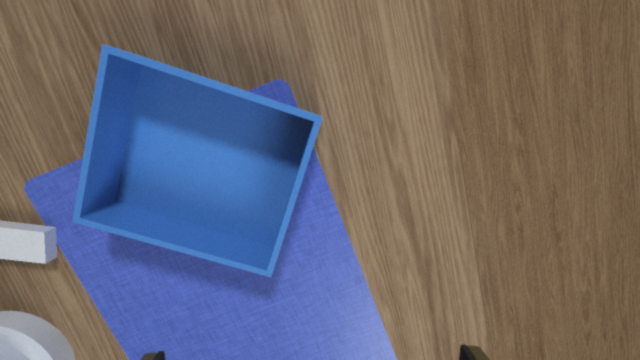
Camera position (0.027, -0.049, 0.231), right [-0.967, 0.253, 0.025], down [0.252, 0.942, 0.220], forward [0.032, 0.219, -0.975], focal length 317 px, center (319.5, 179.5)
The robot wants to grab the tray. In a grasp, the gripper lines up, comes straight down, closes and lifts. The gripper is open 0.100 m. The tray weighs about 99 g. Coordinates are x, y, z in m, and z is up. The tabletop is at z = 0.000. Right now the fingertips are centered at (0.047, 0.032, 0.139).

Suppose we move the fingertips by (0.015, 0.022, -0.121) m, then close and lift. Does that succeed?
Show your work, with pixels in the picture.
Open fingertips: (231, 261) and (369, 259)
Their height above the table: 0.018 m
Way in: clear.
The fingers overlap it by 0.021 m from their tips.
They only catch its edge, so the first finger pushes it aside.
Answer: No.
